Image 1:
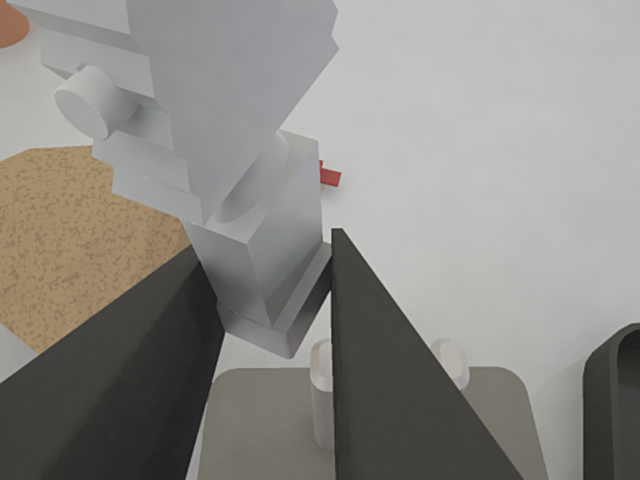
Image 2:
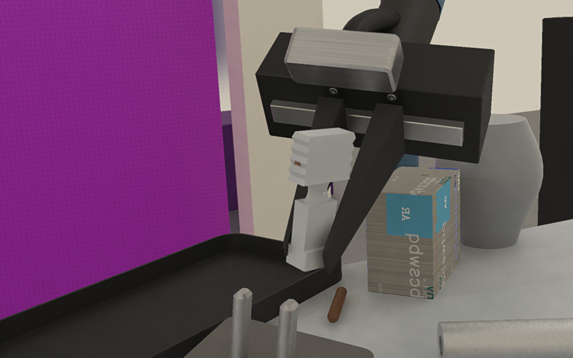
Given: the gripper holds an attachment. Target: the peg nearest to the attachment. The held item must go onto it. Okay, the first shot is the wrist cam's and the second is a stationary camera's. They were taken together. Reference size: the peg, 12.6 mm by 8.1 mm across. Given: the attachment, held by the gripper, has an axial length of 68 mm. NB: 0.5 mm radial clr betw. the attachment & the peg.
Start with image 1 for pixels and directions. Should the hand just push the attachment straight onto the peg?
Not yet. Swing the attachment's tail end 2° right, pivoting on its leading end. Turn it 26° counterclockwise, as seen from its tail end. Move the attachment 8 mm right and 1 mm closer to the camera. Then slide it straight on.
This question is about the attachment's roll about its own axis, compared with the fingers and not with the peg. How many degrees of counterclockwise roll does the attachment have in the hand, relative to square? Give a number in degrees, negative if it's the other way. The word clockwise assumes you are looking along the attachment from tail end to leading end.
-26
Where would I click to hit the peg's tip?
(328, 360)
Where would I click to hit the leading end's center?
(281, 303)
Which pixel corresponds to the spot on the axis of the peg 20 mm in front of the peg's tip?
(328, 315)
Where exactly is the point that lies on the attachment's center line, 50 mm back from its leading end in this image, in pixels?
(227, 70)
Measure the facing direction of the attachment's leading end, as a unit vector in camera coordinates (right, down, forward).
[0.06, 0.60, 0.80]
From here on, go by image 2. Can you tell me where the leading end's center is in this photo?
(308, 263)
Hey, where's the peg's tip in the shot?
(289, 302)
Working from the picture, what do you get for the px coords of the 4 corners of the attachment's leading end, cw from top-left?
(285, 261), (312, 255), (331, 265), (304, 272)
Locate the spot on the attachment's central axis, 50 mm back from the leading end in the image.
(320, 167)
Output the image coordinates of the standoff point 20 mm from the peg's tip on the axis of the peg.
(292, 266)
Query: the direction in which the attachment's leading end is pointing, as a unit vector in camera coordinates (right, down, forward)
[-0.11, 0.95, 0.28]
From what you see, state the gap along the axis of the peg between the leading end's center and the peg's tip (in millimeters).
24 mm
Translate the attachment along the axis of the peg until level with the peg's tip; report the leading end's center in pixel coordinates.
(304, 306)
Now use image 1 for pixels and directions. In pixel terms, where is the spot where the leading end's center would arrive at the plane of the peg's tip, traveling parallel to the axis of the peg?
(289, 358)
